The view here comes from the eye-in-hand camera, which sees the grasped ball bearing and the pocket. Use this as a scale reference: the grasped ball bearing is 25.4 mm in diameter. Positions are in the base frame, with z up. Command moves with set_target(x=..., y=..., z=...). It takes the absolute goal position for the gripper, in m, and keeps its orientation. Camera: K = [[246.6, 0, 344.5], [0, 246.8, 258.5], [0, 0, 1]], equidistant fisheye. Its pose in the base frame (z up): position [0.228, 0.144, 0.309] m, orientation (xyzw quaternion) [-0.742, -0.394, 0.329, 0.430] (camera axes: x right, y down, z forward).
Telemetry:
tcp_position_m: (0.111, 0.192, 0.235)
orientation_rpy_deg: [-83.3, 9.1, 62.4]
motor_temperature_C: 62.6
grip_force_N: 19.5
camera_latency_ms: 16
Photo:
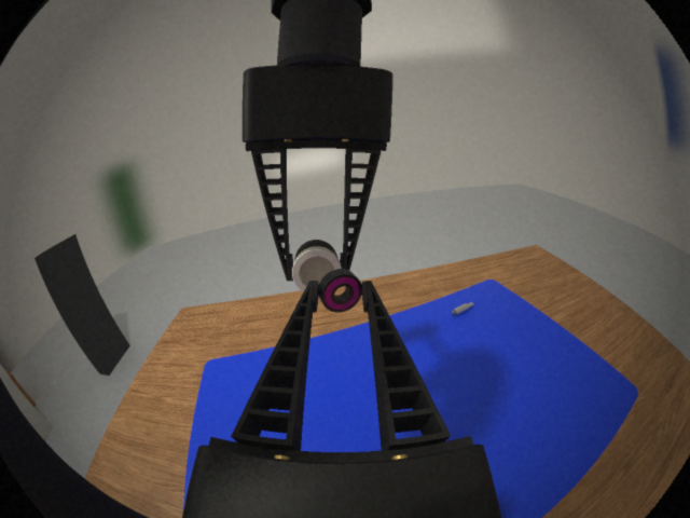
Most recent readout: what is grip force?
19.5 N
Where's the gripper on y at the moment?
0.192
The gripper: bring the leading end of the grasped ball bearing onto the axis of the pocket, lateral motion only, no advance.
set_target(x=0.107, y=0.181, z=0.235)
